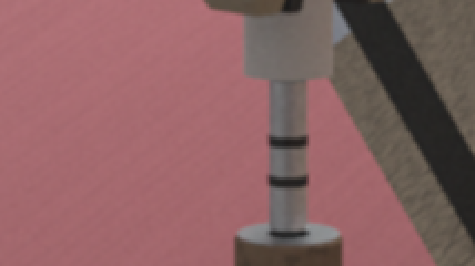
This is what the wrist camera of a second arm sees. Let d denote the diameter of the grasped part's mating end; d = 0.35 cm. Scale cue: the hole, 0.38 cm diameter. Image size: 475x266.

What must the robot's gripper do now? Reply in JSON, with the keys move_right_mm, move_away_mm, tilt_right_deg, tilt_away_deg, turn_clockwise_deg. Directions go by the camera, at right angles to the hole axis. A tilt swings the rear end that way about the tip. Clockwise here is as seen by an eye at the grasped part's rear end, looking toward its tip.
{"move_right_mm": 0.0, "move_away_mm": 0.0, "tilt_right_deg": 0, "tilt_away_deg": 0, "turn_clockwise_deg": 0}

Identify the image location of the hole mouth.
(288, 233)

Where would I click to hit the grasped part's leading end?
(288, 232)

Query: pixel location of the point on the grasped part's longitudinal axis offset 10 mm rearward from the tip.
(288, 119)

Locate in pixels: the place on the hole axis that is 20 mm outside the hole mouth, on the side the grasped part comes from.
(288, 7)

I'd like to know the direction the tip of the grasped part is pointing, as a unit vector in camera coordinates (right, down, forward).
[0.00, 1.00, 0.03]

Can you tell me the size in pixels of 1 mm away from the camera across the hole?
2.5

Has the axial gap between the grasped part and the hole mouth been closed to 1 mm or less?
yes

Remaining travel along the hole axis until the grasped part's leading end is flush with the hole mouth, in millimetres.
0.2 mm

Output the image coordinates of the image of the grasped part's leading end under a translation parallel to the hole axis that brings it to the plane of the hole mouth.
(288, 233)
